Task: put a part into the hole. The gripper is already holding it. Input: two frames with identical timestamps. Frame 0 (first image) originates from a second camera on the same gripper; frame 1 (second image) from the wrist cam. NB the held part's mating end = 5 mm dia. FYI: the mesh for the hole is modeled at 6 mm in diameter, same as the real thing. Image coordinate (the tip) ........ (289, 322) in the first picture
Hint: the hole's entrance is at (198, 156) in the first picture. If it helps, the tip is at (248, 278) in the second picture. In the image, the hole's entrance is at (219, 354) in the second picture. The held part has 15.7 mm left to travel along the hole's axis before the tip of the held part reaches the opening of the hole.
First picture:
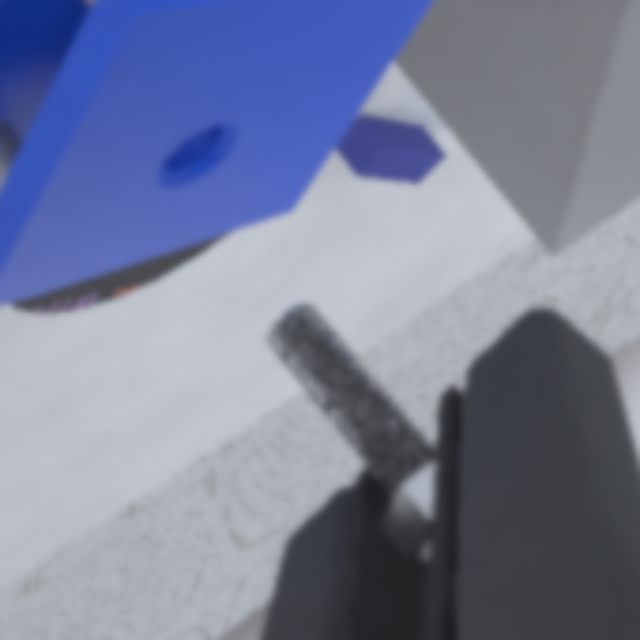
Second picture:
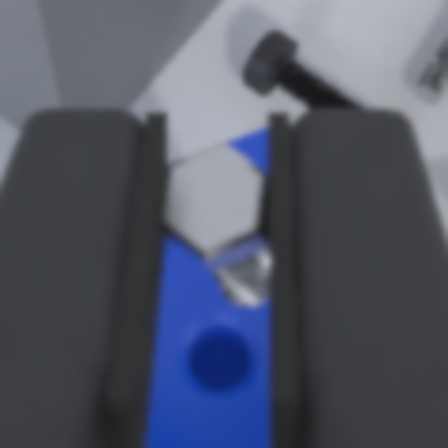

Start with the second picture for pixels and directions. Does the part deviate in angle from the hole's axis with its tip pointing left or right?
right

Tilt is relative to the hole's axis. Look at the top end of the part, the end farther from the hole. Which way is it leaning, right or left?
Left

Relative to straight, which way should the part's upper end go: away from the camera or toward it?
Its upper end should go away from the camera.

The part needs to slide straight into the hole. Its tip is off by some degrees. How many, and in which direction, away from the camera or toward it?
5 degrees, away from the camera.

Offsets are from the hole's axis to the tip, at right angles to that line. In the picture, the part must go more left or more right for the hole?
More left

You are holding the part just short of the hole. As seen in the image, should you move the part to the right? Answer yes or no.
No

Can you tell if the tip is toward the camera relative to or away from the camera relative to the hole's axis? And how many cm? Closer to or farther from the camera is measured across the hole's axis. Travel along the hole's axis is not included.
away, 0.12 cm

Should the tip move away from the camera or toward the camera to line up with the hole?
toward
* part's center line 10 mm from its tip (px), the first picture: (364, 412)
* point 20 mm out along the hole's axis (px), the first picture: (334, 343)
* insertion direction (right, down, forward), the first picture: [-0.61, -0.70, 0.38]
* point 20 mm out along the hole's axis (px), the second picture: (214, 274)
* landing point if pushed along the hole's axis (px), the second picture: (249, 340)
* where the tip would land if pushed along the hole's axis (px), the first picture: (186, 178)
